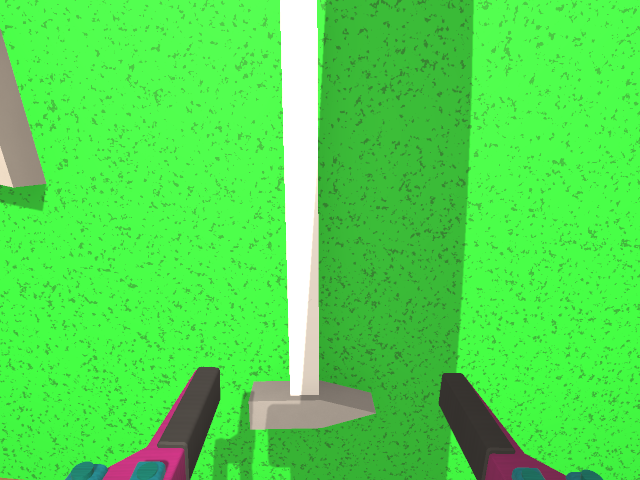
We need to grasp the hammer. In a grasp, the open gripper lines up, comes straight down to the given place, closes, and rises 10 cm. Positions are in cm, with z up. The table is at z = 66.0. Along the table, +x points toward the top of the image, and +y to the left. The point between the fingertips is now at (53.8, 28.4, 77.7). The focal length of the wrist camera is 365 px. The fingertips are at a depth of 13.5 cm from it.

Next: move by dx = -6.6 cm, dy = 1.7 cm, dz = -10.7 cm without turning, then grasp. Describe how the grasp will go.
It's held firmly, and lifts cleanly.

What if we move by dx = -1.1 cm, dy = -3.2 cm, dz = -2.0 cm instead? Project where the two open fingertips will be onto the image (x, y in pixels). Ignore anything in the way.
(307, 377) and (494, 381)

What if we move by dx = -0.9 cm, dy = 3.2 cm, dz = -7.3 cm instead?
(195, 318) and (338, 322)

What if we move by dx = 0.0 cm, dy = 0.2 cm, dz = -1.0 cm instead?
(221, 368) and (426, 373)

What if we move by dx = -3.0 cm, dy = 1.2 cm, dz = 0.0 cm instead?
(194, 454) and (404, 457)
